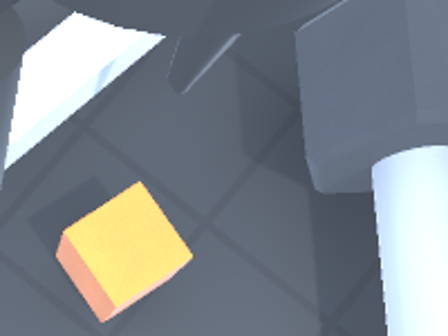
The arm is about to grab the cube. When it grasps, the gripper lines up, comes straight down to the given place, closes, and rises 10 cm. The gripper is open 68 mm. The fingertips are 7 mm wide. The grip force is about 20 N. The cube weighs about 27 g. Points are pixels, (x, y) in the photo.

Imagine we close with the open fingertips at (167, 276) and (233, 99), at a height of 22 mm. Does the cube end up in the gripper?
No.
